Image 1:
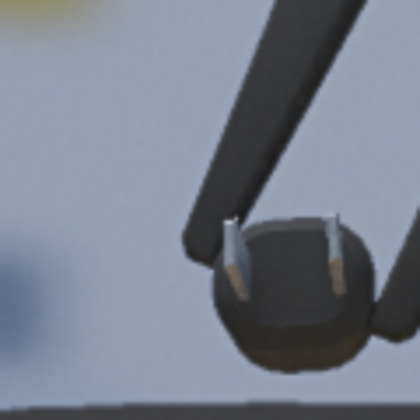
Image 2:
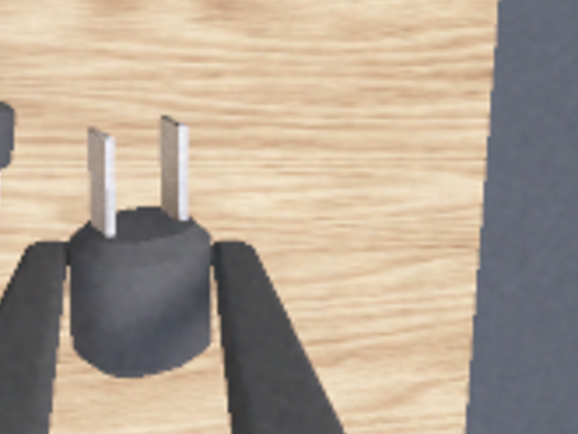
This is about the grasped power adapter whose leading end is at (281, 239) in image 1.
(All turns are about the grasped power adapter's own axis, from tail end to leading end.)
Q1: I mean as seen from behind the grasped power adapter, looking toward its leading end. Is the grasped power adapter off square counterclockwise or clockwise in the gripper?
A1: Clockwise
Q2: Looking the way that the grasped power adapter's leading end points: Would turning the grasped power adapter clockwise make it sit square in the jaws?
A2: No
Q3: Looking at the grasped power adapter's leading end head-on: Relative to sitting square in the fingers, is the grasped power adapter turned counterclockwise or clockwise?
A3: Counterclockwise
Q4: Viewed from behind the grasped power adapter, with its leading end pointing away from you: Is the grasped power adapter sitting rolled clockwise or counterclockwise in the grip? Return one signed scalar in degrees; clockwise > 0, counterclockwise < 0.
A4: 27
